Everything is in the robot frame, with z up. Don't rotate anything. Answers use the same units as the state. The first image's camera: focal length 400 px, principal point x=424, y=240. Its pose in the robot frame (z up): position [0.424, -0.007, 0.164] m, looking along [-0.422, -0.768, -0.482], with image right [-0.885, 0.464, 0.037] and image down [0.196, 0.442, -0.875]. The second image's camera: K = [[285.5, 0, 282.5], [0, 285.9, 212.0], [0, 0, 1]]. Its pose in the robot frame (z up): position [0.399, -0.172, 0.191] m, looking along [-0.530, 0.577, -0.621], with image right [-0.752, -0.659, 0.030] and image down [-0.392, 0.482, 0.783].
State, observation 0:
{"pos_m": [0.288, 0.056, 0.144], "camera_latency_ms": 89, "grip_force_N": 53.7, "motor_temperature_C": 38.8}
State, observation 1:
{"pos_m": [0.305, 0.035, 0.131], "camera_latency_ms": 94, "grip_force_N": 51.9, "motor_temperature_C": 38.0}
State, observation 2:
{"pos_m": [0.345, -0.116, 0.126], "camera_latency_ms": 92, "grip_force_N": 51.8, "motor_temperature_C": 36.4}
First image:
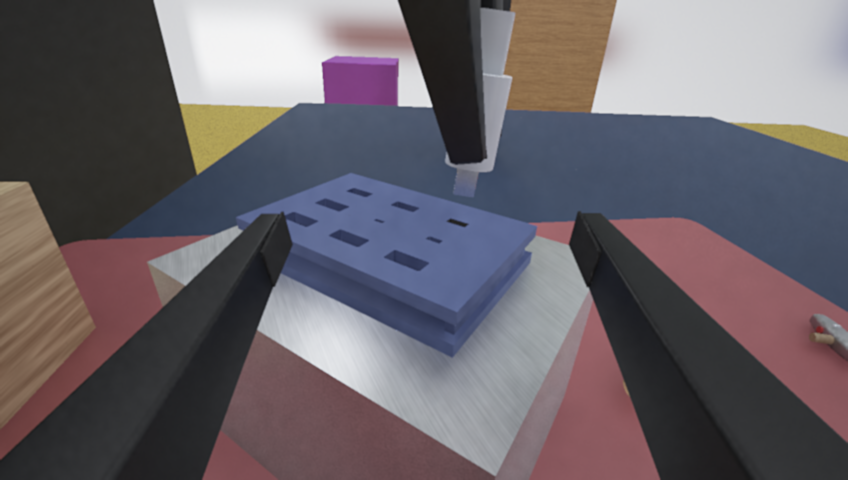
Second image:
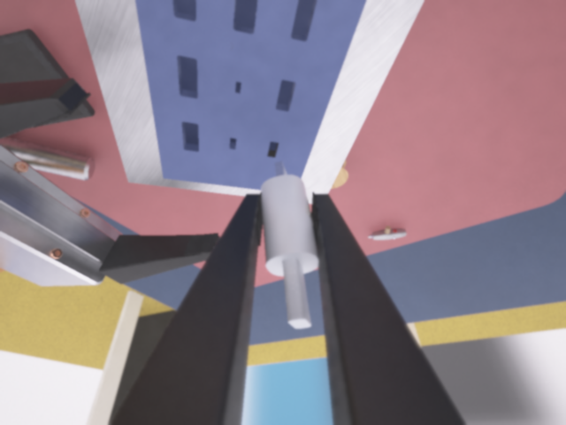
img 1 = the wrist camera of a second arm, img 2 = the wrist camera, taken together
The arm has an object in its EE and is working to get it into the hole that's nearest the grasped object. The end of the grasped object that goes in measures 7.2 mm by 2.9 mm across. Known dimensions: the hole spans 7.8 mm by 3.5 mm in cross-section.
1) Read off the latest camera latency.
92 ms
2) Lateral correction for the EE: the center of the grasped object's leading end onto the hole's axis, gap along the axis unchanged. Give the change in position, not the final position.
[0.003, 0.002, 0.000]
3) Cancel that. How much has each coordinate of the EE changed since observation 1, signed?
[0.040, -0.151, -0.005]
